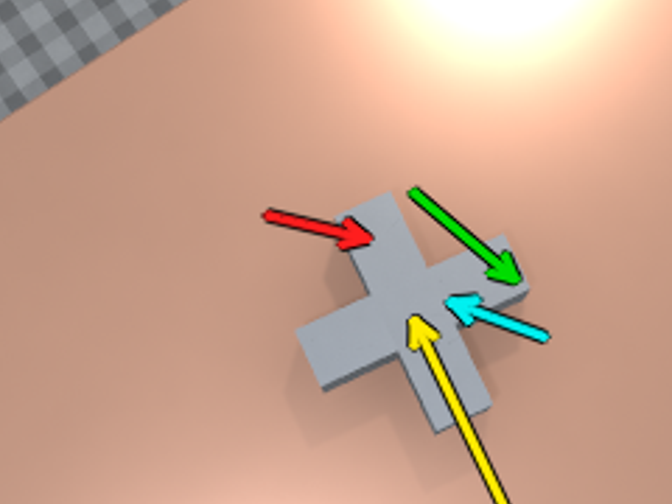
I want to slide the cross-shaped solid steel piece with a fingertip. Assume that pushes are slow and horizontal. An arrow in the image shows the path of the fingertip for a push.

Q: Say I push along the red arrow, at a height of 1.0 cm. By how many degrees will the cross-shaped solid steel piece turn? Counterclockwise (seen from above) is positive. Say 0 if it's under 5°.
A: -12
